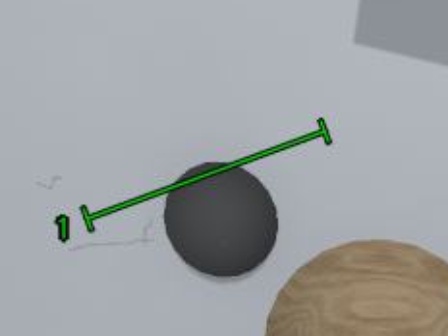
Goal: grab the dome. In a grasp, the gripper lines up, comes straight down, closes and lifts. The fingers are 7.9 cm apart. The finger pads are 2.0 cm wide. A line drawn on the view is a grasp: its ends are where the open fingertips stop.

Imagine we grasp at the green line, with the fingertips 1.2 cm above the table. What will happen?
It slips out of the fingers as they lift.
